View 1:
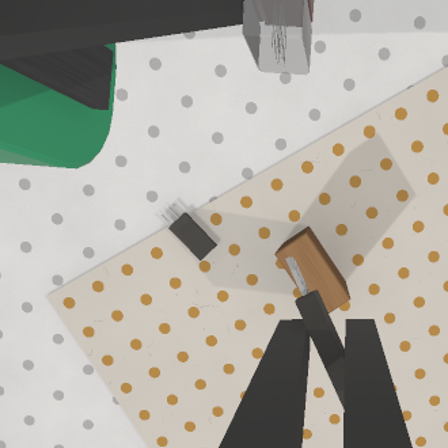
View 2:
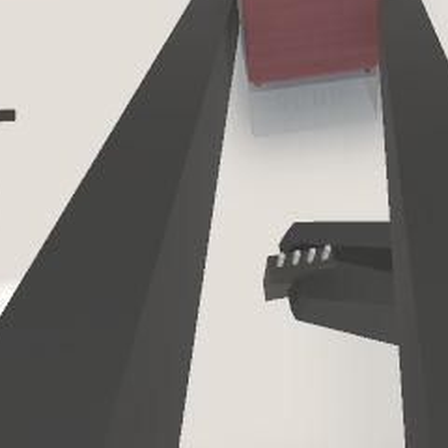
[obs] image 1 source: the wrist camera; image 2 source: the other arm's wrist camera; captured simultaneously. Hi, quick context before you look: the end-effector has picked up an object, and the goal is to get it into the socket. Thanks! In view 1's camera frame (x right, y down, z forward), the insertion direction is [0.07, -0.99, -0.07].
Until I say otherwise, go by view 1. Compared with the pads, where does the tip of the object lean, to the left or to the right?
left
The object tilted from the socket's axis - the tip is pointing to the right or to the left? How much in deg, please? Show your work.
Tip at [289, 258]
20 mm back along its center line: [337, 363]
If it were straight, that would be at [282, 373]
The difference has a component of 54.2 px to the right
At about 5.75 px/mm, that's 54.2 / 5.75 = 9.4 mm
Its rear end leans asin(9.4 / 20) = 28° that way, so its tip points to the left
So: left, 28°
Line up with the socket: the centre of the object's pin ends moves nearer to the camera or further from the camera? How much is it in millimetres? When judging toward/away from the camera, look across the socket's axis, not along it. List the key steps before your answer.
View 1: tip at [289, 258], socket at [278, 56]
View 2: tip at [305, 251], socket at [310, 108]
Let g be the gap along the axis, d the offset away from view 1's camera, and s the offset to the right in view 1
s ≈ 4.0 mm
In view 1 it looks 31.2 mm out along the axis: 0.94 g + 0.33 d - 0.01 s = 31.2
In view 2 it looks -1.5 mm across the axis (right is positive): -0.96 d - 0.28 s = -1.5
Solving: g = 33.1 mm, d = 0.4 mm
So: nearer, 0.4 mm
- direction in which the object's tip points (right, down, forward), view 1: [-0.41, -0.91, -0.08]
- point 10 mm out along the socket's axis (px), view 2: [311, 162]
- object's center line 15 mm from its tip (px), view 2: [298, 271]
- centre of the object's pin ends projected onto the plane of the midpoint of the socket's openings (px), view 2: [299, 91]
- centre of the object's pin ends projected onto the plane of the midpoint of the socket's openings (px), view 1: [302, 60]
